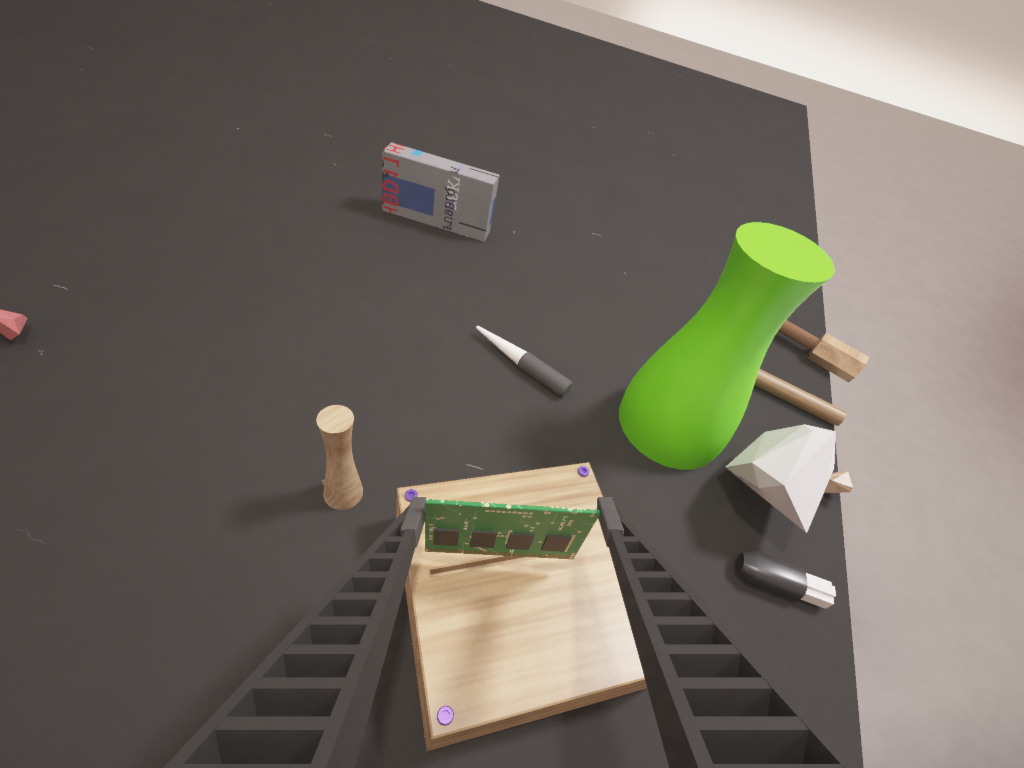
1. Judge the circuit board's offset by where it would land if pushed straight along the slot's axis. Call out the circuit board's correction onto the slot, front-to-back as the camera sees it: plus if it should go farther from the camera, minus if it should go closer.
+3.5 mm
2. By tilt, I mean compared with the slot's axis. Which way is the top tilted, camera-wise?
Toward the camera.
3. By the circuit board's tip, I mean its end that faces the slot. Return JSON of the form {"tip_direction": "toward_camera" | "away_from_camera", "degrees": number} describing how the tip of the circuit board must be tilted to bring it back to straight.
{"tip_direction": "toward_camera", "degrees": 3}
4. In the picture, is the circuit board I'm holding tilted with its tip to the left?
No
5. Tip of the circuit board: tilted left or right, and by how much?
Right by 2°
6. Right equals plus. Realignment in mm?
2.2 mm
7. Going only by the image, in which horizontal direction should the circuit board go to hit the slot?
Rightward
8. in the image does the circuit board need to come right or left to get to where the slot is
right
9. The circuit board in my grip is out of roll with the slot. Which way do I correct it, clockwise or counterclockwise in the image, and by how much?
Counterclockwise, by 15°.
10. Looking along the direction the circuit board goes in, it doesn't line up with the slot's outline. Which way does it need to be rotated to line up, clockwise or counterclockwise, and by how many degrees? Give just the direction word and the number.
counterclockwise 15
